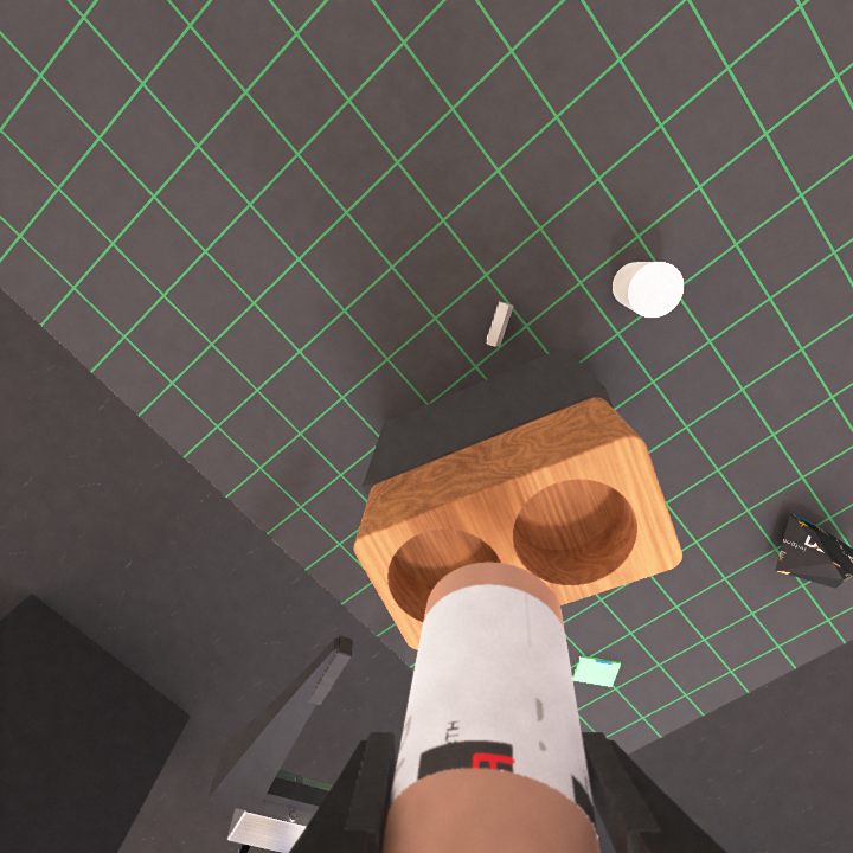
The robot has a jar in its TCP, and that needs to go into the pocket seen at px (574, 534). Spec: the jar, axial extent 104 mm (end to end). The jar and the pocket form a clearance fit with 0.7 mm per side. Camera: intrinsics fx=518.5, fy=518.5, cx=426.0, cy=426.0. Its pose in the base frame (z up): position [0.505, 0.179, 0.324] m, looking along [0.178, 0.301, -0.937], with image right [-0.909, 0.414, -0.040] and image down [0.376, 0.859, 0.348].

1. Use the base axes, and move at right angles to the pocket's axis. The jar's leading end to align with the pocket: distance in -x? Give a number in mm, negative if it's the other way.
37.4
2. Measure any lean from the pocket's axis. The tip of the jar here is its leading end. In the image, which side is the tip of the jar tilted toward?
Right
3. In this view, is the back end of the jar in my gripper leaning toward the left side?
Yes
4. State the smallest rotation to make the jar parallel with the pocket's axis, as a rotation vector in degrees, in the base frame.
[-1, -5, 0]
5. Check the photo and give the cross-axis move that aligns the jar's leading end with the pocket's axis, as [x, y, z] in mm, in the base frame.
[-37.4, 0.7, 0.0]
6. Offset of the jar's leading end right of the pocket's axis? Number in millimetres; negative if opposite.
-37.1
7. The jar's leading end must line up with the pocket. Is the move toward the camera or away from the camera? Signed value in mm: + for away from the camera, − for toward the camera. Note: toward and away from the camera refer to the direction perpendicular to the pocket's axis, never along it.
-4.7
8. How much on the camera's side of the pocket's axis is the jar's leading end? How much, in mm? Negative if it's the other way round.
-4.7
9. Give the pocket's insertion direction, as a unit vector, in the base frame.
[0.00, 0.00, -1.00]
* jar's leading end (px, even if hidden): (492, 614)
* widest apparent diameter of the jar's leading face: 124 px
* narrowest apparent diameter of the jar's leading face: 97 px
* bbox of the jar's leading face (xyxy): [432, 563, 555, 661]
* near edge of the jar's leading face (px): (477, 564)
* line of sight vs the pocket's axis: 34°
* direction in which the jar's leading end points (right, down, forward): [0.13, -0.37, 0.92]
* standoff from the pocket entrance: 30.5 mm
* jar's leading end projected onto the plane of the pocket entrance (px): (487, 563)
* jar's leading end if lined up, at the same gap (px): (594, 582)
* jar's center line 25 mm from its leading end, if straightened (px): (499, 669)
